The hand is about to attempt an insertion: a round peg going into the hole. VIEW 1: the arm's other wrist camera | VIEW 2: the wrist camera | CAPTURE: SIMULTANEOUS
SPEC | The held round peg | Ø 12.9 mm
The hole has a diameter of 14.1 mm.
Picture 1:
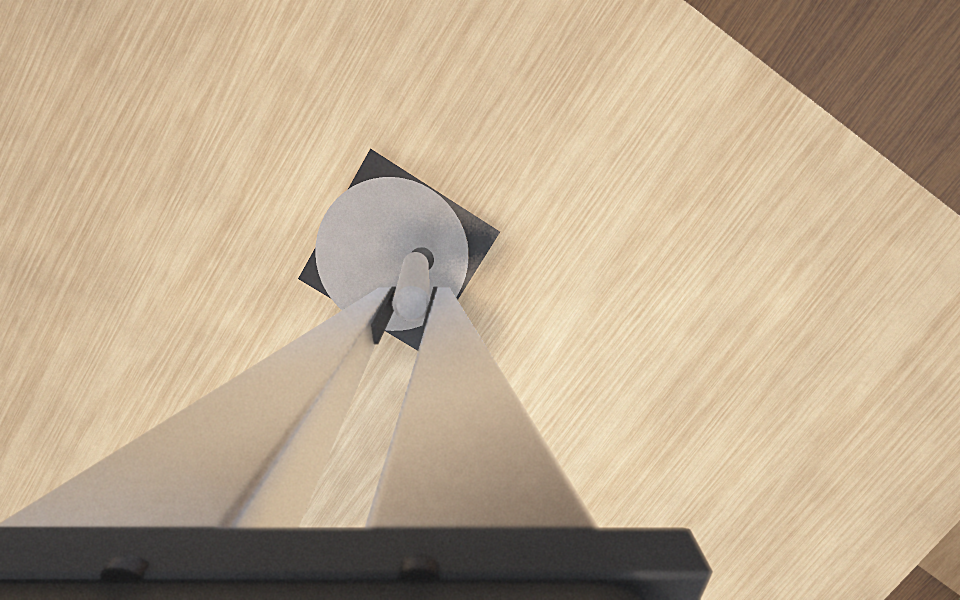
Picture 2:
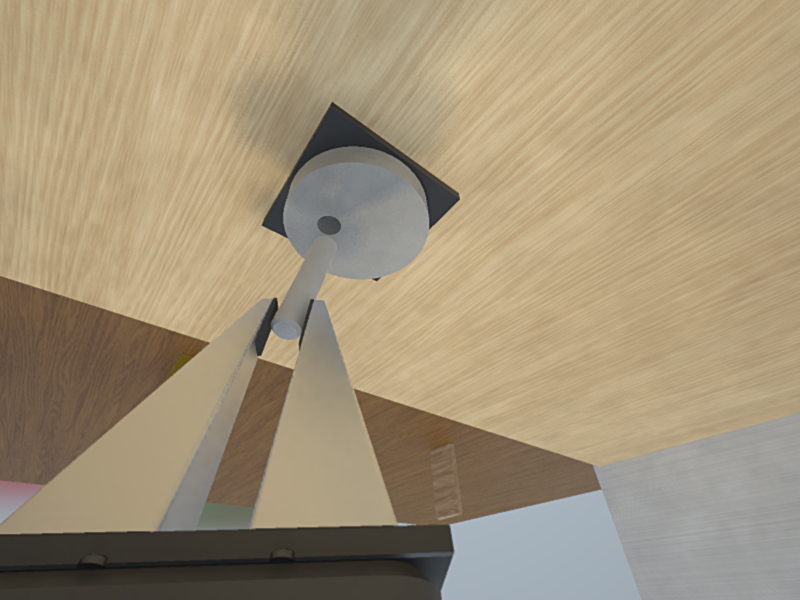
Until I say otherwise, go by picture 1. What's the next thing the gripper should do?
Tilt the round peg's rear end 8° left and 9° up in the image, pivoting on its tip. Shift the round peg 2 mm up in the image. Then slide it straight in.
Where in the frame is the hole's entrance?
(421, 259)
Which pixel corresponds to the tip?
(415, 263)
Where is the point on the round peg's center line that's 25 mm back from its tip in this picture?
(414, 275)
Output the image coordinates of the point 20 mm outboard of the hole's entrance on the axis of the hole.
(415, 261)
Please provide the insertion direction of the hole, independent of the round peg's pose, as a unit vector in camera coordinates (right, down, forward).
[0.00, -0.15, 0.99]
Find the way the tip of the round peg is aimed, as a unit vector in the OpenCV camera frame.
[-0.14, -0.30, 0.94]
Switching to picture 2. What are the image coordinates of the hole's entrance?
(329, 225)
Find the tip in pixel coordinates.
(326, 244)
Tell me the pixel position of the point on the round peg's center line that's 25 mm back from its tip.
(314, 270)
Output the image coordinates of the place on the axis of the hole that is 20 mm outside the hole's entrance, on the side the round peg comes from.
(325, 247)
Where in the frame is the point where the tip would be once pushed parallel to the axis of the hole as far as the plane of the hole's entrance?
(329, 223)
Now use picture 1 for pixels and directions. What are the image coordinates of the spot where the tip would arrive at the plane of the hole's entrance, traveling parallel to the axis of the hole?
(421, 262)
